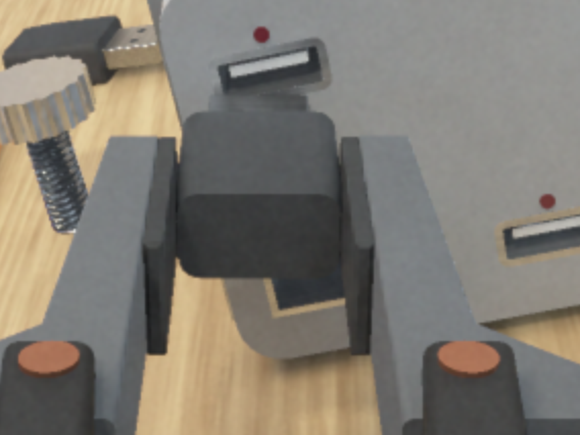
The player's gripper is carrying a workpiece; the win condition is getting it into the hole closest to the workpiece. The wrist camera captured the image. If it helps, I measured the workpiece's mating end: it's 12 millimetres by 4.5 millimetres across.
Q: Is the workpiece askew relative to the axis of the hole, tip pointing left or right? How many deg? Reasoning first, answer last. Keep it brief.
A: Tip at [258, 111]
30 mm back along its center line: [258, 220]
If it were straight, that would be at [261, 228]
The difference has a component of 2.2 px left
At about 9.65 px/mm, that's 2.2 / 9.65 = 0.2 mm
Its back end leans asin(0.2 / 30) = 0° that way
Answer: 0°

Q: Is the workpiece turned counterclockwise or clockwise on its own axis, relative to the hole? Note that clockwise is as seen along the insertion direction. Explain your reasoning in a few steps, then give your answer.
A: Across its tip, its midline runs from [209, 111] to [307, 111]
Matched to the hole, that would run from [210, 121] to [307, 101]
So it's rolled about 12° clockwise
Answer: clockwise

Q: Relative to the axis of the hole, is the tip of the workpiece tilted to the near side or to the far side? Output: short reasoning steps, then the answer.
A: Tip at [258, 111]
30 mm back along its center line: [258, 220]
If it were straight, that would be at [261, 228]
The difference has a component of 8.3 px to the near side
At about 8.5 px/mm, that's 8.3 / 8.5 = 1.0 mm
Its back end leans asin(1.0 / 30) = 2° that way, so its tip points to the far side
Answer: far side

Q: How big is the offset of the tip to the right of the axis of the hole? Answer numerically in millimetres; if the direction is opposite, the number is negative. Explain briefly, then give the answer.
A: Tip at [258, 111], hole at [270, 73]
Gap along the axis ≈ 1.2 mm
Pushed straight in, it lands at [258, 107]
Its miss has a component of 12.9 px left
Scale that way ≈ 8.2 px/mm
Offset = 12.9 / 8.2 = 1.6 mm
Answer: -1.6

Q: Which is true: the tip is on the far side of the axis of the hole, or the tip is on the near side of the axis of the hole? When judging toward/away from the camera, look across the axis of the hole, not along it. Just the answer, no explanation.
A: far side

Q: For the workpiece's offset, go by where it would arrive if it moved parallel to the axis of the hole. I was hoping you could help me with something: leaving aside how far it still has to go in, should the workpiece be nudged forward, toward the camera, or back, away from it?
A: forward
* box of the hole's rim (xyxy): [216, 45, 323, 101]
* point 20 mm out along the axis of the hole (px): [273, 143]
